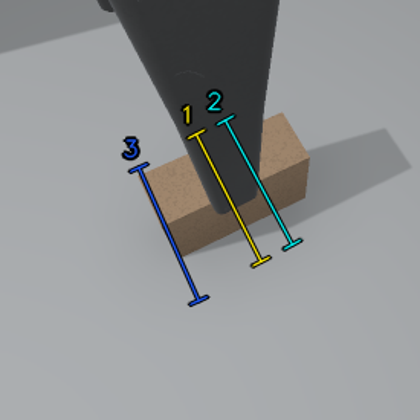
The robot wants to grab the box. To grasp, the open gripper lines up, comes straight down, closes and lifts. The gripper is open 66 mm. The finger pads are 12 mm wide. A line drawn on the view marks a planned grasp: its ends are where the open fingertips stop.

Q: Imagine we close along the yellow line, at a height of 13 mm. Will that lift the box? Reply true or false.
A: true
